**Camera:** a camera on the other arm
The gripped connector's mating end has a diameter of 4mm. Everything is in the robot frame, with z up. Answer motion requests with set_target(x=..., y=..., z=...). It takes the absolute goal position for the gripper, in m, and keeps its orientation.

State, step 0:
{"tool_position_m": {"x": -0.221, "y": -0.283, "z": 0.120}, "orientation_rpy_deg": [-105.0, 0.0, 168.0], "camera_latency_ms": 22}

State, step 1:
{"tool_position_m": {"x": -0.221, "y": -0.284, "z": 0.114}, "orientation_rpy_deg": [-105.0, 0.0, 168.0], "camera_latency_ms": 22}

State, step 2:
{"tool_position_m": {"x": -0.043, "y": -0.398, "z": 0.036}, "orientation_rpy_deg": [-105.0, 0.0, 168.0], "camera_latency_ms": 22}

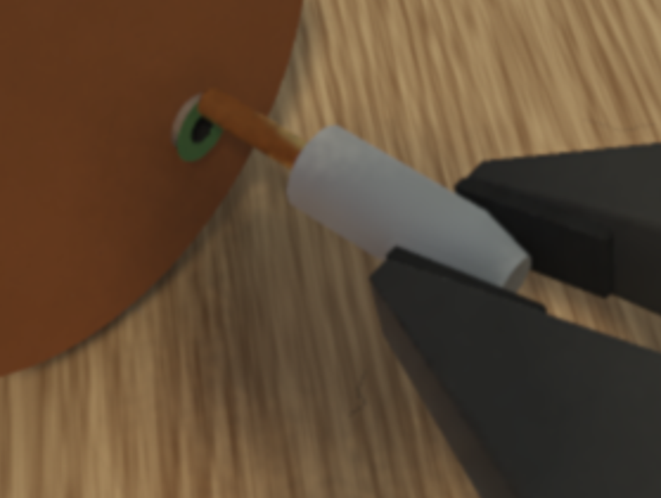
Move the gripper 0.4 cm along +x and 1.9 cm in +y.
set_target(x=-0.039, y=-0.379, z=0.036)
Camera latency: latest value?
22 ms
